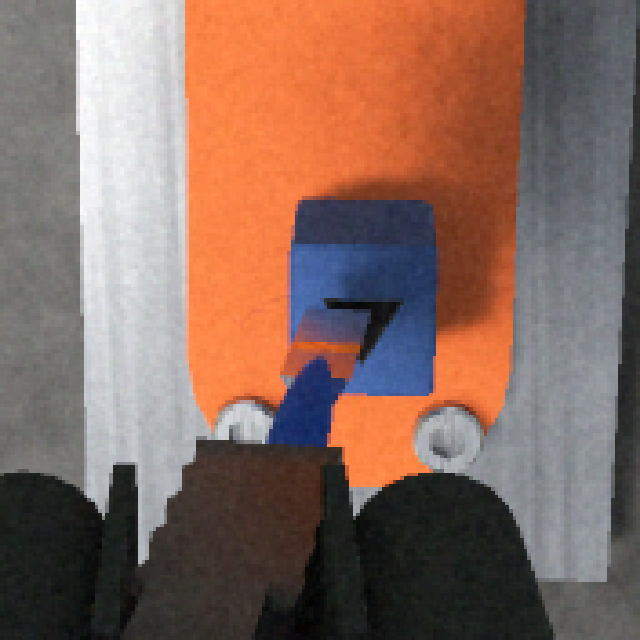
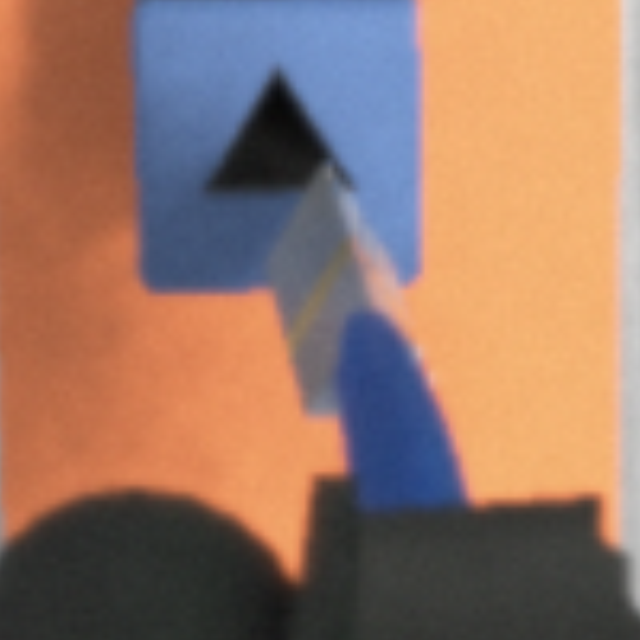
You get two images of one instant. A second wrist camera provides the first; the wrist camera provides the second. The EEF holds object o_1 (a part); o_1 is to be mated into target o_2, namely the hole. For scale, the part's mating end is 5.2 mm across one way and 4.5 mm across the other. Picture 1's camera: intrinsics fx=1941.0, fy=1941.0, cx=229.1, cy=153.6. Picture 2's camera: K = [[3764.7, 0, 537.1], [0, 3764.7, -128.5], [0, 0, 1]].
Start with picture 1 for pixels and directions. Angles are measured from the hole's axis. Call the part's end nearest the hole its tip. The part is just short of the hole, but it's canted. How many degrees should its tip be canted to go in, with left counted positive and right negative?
+6°
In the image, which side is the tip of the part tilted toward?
Right
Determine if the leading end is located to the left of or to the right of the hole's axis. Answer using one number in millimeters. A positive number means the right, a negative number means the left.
-1.9
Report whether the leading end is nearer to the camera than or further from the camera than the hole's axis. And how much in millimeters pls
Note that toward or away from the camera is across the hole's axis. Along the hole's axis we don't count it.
nearer, 1.4 mm
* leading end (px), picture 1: [339, 326]
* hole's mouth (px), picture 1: [362, 322]
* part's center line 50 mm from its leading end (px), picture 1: [236, 619]
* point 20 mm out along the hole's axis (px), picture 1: [361, 414]
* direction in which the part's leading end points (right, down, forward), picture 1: [0.17, -0.24, 0.96]
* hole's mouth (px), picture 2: [278, 150]
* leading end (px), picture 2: [325, 225]
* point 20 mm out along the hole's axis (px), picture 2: [281, 331]
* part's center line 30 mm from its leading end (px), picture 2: [426, 549]
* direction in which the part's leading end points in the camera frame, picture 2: [-0.17, -0.27, 0.95]
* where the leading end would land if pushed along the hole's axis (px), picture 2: [323, 181]
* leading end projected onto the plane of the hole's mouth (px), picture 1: [340, 304]
